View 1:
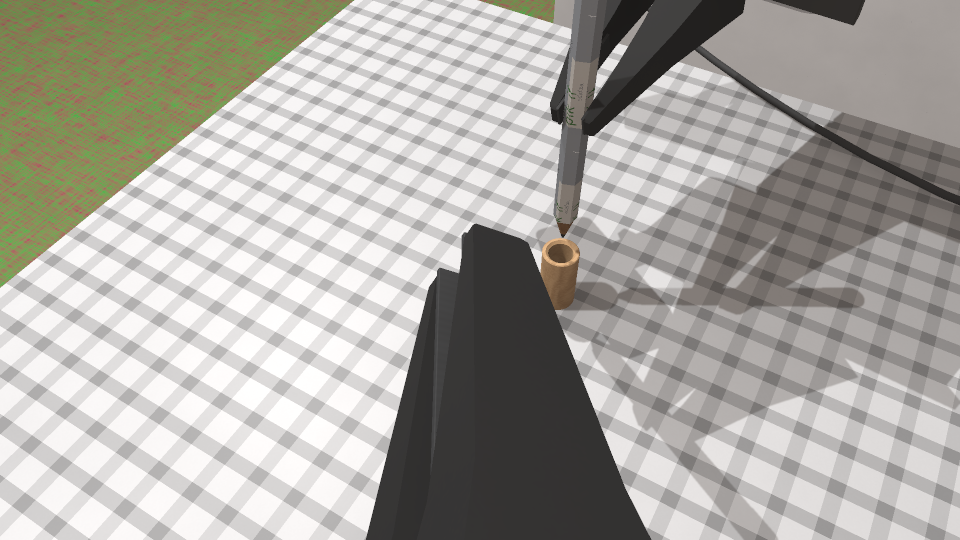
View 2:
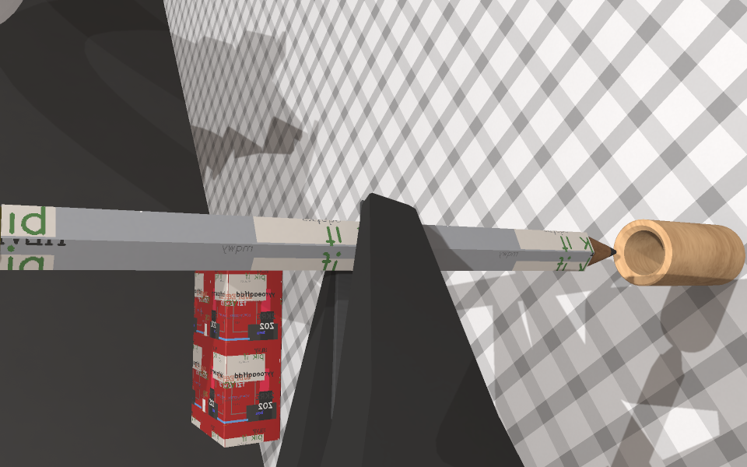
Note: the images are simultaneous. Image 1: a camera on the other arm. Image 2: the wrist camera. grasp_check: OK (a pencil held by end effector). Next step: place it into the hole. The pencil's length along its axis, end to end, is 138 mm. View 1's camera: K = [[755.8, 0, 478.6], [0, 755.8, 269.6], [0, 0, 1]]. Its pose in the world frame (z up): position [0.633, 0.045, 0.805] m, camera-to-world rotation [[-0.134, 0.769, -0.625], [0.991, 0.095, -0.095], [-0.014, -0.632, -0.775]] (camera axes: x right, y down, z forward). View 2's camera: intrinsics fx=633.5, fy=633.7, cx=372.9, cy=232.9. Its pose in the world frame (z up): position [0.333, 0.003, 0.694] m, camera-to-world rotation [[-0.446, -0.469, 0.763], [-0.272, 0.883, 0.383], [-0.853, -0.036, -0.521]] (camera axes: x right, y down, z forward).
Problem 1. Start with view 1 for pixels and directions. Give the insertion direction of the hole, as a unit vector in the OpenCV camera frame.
[0.01, 0.63, 0.77]

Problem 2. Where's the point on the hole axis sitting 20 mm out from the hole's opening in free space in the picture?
[564, 219]

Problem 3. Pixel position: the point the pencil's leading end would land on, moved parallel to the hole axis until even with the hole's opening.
[561, 251]

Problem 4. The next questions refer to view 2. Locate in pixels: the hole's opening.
[640, 252]

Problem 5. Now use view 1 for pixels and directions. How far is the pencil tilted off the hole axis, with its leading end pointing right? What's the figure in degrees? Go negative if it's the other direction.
0

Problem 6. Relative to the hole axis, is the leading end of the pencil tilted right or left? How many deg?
0°

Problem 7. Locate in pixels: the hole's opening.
[561, 251]

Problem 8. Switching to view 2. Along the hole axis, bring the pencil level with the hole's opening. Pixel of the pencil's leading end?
[640, 252]

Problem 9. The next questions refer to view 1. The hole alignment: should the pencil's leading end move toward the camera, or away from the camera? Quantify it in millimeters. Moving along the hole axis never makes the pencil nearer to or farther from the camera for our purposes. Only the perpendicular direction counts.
0.1 mm toward

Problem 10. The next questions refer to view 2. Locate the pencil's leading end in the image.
[614, 252]

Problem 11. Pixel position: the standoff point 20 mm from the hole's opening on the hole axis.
[584, 250]

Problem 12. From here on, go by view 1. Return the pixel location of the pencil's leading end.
[562, 236]

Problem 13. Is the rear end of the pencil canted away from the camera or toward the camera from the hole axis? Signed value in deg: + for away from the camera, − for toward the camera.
0

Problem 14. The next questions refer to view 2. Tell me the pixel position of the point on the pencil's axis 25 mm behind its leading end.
[537, 250]

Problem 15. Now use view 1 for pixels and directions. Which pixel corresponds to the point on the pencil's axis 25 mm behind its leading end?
[567, 194]
